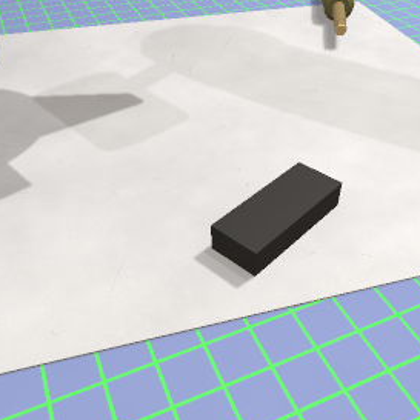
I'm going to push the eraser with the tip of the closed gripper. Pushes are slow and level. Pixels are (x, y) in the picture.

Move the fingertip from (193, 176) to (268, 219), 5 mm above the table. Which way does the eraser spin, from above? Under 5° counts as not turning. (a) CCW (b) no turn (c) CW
a
